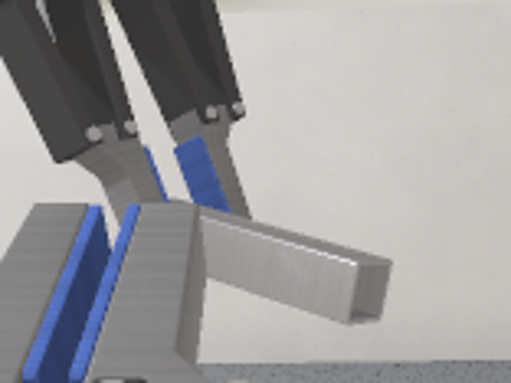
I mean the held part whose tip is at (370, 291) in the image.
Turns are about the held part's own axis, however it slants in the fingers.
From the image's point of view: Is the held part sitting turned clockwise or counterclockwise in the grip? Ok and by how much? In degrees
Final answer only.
14° clockwise
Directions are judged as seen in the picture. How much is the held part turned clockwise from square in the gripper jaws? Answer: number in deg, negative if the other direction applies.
14
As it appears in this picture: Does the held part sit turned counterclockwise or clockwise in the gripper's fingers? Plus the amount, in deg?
14° clockwise
